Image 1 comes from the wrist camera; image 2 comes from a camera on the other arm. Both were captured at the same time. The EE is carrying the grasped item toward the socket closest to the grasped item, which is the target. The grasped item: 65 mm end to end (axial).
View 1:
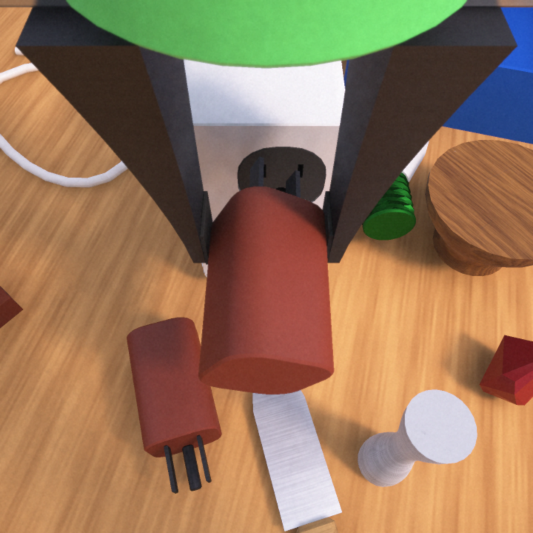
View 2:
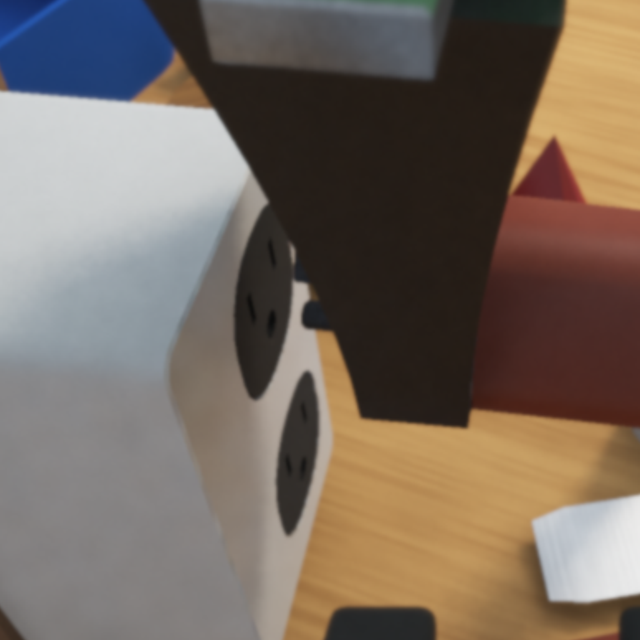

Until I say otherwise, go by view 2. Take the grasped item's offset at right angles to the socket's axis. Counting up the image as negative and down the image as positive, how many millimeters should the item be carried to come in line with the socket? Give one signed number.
+4.1 mm
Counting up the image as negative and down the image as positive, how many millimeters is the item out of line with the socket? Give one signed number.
-4.1 mm
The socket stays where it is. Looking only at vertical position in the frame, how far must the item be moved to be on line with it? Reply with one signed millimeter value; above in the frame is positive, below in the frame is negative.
-4.1 mm
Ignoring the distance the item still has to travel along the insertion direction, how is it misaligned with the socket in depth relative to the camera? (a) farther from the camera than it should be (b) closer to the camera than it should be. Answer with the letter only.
b
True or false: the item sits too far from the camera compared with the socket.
False
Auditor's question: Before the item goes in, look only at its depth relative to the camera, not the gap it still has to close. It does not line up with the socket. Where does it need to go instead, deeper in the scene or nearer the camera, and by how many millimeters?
Deeper in the scene, 12.2 mm
